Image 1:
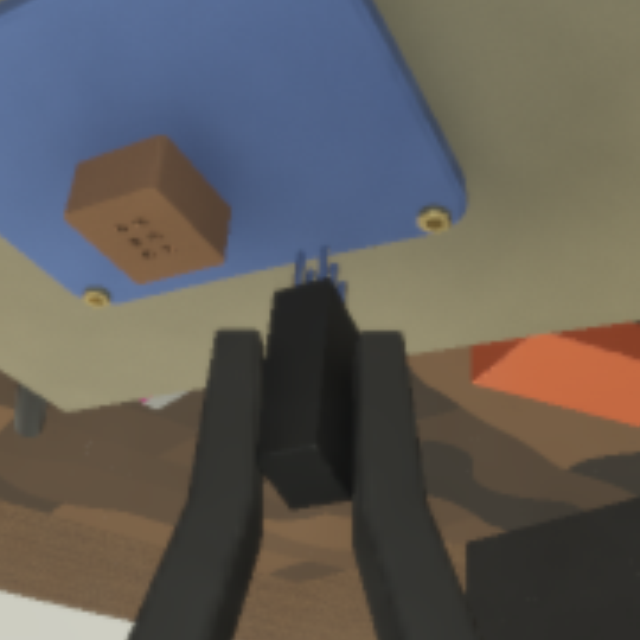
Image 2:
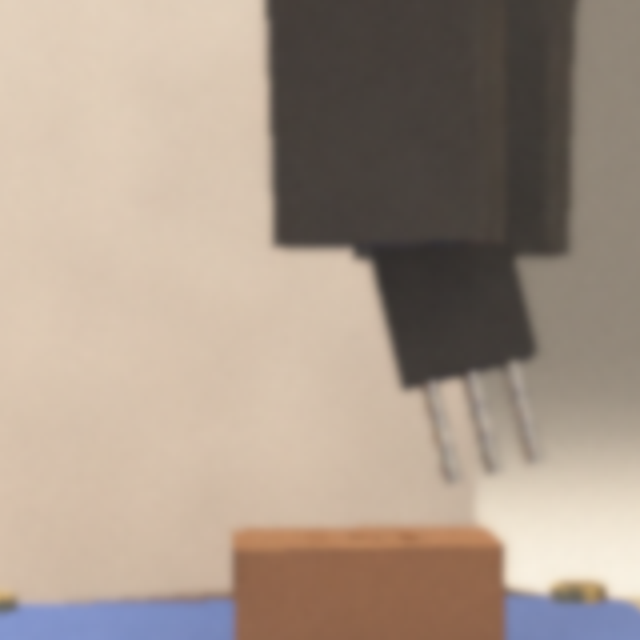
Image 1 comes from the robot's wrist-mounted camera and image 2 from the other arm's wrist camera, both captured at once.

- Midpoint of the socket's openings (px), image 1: (145, 239)
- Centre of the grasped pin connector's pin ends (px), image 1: (322, 269)
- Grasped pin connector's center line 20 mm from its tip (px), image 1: (312, 376)
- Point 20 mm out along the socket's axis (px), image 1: (123, 362)
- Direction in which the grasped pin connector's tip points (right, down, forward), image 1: [0.08, -0.80, 0.59]
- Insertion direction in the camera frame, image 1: [0.07, -0.92, 0.38]
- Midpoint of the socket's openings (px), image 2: (363, 536)
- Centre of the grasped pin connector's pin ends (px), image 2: (494, 473)
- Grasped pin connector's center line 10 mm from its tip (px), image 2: (465, 358)
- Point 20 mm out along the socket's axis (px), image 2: (360, 268)
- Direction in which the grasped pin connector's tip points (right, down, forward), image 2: [0.24, 0.97, -0.01]
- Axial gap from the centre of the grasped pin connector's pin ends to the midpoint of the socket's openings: 3 mm
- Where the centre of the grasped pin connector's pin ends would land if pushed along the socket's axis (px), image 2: (494, 508)
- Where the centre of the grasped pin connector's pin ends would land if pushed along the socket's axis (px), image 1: (323, 252)

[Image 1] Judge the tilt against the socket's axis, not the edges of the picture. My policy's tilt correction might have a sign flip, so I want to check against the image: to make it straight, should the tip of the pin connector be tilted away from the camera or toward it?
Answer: The tip should be tilted toward the camera.

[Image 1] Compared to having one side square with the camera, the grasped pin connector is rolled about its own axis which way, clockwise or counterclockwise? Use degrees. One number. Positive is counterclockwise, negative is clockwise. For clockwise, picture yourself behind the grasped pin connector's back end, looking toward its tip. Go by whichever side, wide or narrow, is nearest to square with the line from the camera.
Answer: 26

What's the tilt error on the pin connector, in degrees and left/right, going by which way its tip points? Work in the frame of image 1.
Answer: 3° right

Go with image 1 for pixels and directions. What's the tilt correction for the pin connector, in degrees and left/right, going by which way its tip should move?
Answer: 3° left

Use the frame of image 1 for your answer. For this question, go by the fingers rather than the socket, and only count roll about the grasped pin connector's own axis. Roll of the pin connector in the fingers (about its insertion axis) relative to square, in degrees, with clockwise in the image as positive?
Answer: -23°
